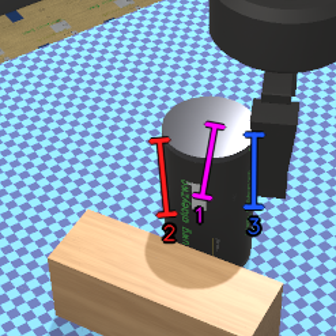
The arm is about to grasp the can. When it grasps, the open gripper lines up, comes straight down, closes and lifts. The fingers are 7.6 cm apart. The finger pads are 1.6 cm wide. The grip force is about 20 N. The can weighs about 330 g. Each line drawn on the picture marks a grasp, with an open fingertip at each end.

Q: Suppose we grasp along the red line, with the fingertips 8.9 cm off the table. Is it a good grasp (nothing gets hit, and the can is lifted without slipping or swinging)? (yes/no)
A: no
